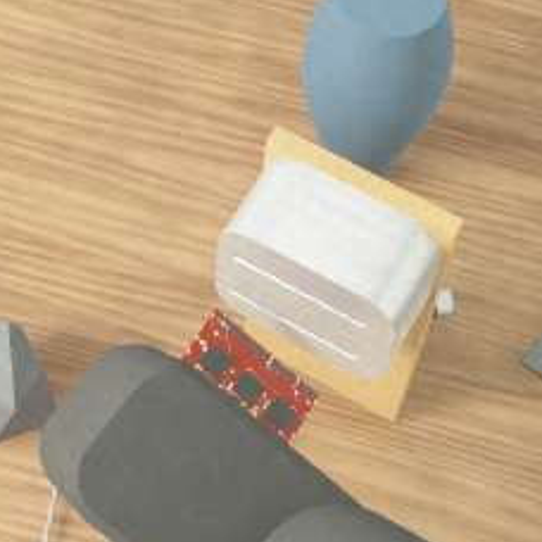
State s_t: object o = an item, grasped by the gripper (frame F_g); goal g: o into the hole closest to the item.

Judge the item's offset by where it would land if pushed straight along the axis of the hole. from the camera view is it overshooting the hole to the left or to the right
to the left

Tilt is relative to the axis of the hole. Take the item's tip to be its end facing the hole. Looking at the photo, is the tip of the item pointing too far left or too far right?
It's pointing too far right.

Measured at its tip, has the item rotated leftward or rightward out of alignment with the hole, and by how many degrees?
Rightward, 1.7°

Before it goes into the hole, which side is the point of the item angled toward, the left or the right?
It's angled toward the right.

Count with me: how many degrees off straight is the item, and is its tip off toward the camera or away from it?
5.3 degrees, toward the camera.

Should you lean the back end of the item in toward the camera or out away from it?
toward

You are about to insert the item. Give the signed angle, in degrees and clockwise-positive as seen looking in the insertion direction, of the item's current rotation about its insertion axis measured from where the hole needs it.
+28.4°

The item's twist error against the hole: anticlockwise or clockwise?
The twist error is clockwise.
